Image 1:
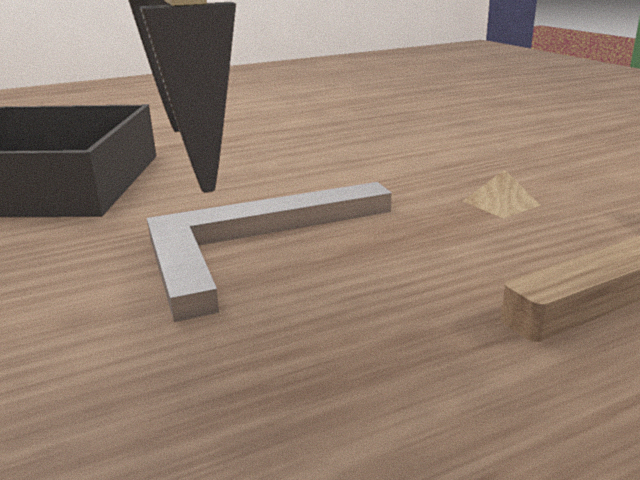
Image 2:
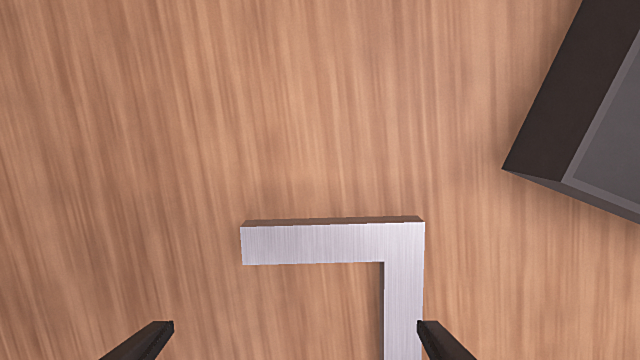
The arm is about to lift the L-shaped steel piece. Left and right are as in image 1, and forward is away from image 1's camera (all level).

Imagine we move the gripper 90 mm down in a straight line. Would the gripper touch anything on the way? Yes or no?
Yes
